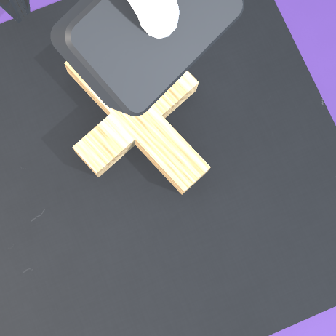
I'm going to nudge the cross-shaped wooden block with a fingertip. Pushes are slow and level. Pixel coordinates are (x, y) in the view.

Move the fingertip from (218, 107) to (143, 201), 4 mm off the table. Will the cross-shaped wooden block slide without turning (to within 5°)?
No
